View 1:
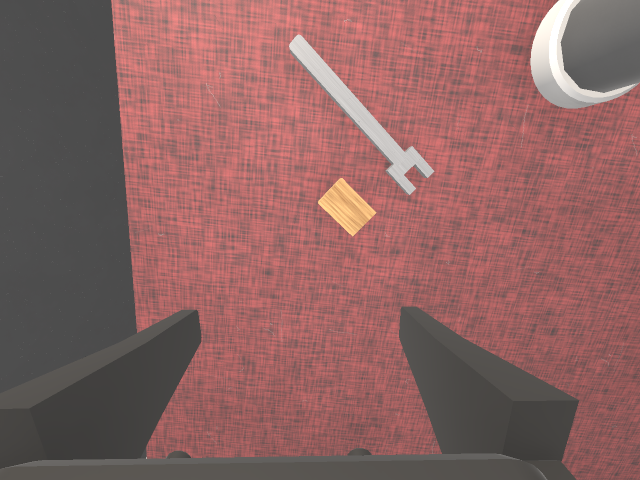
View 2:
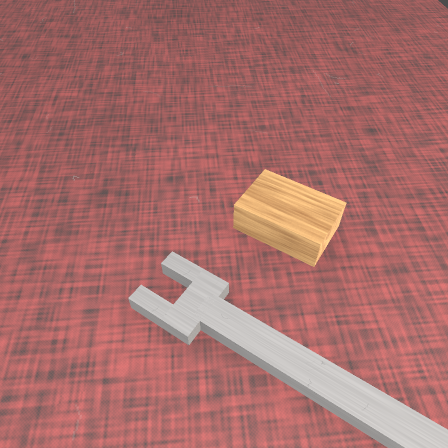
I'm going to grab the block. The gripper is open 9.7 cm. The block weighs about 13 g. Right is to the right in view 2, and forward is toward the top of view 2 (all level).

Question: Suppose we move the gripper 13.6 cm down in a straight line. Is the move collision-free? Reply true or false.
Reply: false
